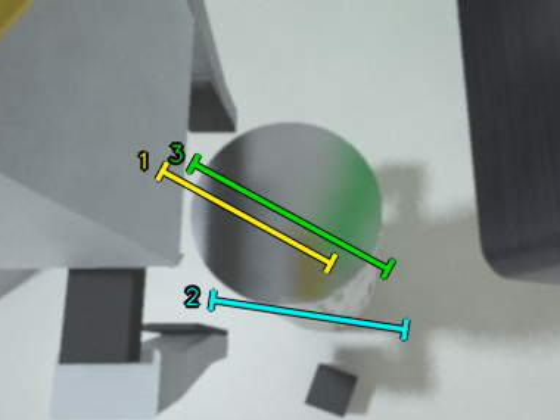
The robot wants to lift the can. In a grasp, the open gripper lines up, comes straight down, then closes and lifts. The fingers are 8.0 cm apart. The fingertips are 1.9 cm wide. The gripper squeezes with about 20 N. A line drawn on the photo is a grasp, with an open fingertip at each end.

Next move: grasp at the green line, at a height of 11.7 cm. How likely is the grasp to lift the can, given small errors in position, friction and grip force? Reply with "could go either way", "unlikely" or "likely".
likely
